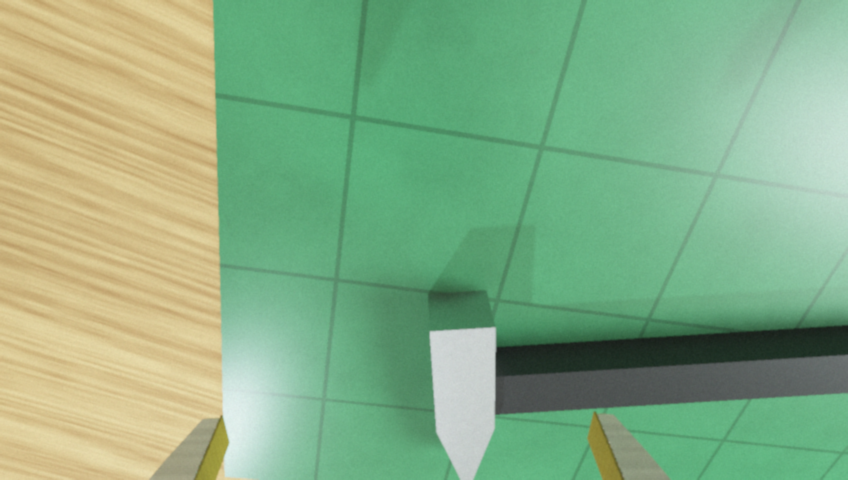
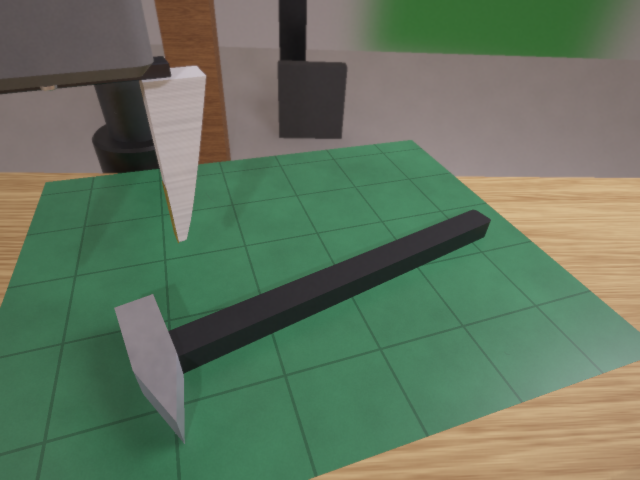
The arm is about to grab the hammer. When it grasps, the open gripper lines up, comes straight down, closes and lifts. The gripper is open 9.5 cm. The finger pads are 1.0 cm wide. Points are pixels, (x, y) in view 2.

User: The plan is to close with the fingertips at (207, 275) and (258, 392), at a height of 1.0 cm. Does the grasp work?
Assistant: Yes.
